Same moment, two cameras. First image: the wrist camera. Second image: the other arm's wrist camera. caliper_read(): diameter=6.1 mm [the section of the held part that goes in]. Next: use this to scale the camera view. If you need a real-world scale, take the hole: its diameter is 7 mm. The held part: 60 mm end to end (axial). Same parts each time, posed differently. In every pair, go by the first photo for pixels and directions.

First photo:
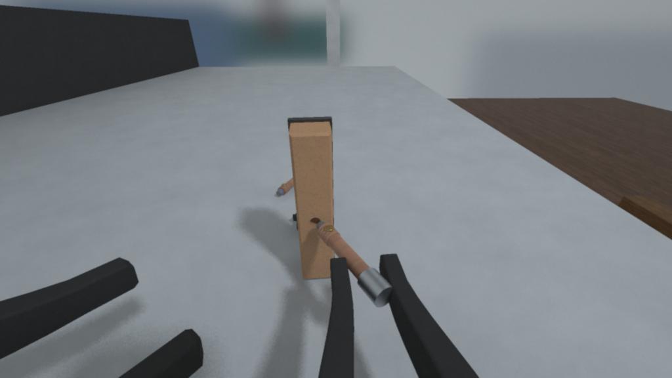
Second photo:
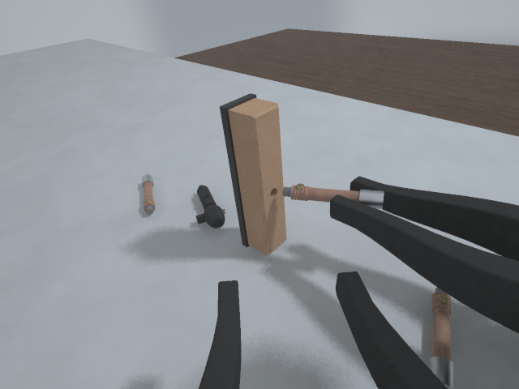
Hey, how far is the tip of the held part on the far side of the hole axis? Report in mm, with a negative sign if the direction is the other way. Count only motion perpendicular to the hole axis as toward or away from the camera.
-1.8
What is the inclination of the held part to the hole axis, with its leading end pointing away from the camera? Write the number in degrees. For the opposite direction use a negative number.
1
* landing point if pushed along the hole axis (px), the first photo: x=320, y=219

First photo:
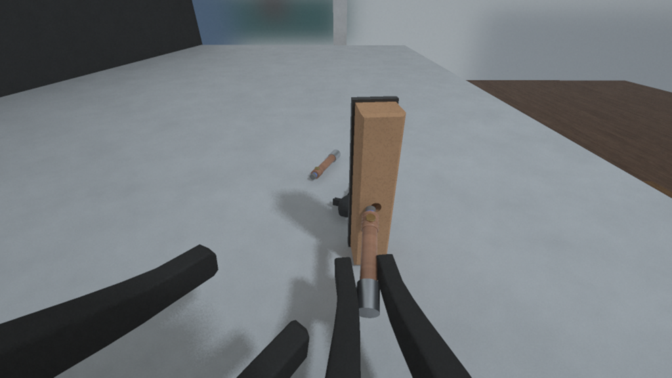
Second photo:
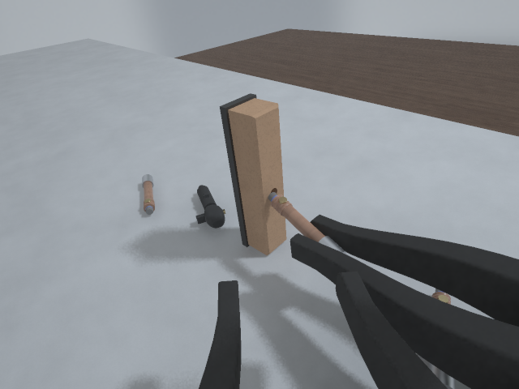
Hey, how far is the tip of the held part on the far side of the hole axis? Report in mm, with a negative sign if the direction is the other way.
-1.0
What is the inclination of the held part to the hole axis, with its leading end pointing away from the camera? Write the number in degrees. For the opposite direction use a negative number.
-7
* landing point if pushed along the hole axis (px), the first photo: x=370, y=208
